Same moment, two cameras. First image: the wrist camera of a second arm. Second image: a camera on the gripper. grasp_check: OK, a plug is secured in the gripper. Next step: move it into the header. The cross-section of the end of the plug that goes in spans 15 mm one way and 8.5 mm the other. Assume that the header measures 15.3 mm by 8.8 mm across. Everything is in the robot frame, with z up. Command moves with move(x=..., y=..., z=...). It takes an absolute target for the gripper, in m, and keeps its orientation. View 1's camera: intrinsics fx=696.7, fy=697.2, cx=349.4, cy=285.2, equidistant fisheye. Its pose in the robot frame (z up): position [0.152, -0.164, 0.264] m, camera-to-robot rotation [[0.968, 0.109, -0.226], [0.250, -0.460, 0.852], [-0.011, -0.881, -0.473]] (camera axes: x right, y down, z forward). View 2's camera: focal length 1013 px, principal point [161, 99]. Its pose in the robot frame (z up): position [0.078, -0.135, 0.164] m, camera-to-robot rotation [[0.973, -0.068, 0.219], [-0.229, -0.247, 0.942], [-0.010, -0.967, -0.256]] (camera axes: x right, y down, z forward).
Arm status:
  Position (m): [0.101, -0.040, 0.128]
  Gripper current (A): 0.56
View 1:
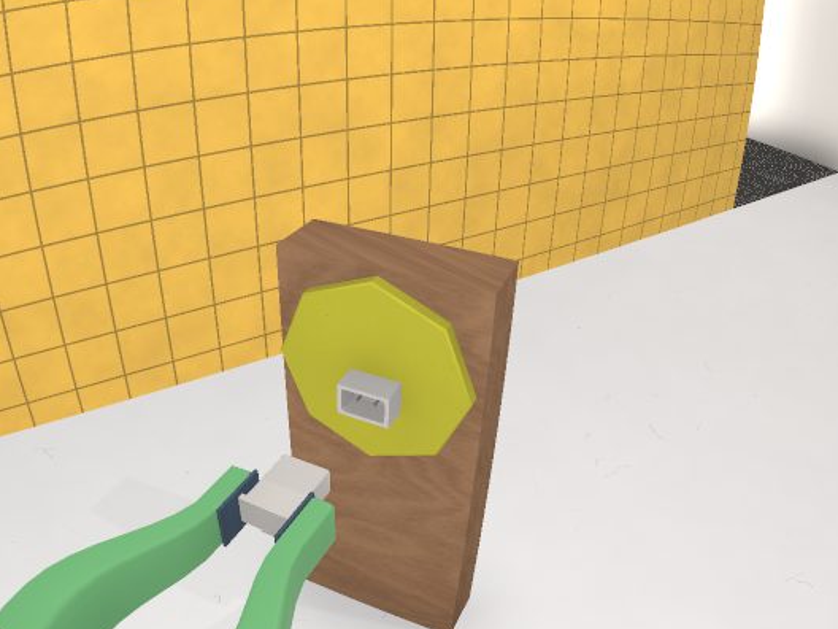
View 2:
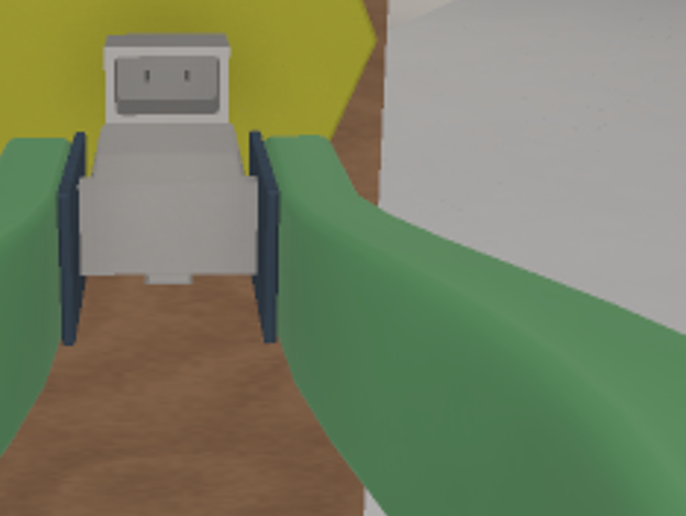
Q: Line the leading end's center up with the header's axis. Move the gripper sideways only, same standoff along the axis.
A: move(x=0.101, y=-0.040, z=0.128)
